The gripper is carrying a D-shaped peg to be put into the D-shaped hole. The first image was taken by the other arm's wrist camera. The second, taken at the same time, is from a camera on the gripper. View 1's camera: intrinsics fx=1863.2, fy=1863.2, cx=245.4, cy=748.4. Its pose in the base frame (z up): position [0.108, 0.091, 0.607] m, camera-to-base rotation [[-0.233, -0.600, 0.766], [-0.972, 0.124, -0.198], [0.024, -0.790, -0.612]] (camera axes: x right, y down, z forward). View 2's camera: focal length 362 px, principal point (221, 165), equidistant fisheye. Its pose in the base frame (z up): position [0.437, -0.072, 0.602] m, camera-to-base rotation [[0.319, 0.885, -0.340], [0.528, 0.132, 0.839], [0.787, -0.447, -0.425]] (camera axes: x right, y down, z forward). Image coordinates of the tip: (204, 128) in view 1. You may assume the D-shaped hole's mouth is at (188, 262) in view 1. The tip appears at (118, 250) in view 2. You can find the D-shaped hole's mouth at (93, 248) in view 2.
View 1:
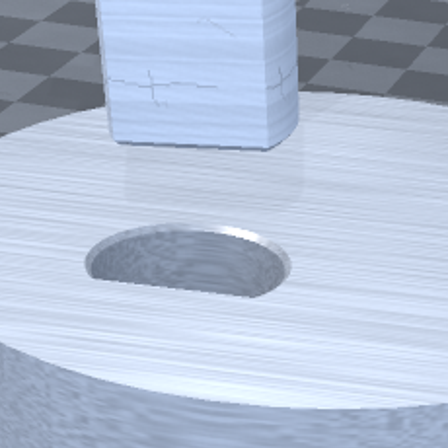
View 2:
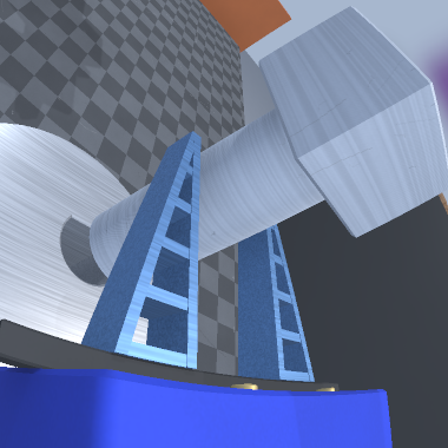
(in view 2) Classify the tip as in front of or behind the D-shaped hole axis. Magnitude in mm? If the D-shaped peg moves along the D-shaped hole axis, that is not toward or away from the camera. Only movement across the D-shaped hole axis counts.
6.2 mm in front
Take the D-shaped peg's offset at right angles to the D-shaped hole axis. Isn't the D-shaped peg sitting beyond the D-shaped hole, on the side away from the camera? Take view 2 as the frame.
No
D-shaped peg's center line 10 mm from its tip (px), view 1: (200, 68)
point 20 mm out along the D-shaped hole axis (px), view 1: (188, 145)
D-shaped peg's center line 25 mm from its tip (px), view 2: (166, 225)
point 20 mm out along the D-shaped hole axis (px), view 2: (121, 233)
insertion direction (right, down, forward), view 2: [-0.79, 0.45, 0.42]
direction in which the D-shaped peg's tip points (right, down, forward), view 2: [-0.82, 0.47, 0.34]
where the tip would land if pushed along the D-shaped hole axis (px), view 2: (89, 264)
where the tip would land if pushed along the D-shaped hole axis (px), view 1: (203, 244)
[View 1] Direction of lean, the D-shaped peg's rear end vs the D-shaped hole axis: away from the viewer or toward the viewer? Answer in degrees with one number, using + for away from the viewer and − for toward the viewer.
-3
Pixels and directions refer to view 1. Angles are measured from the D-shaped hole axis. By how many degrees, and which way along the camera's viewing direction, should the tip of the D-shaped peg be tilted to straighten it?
3° toward the camera
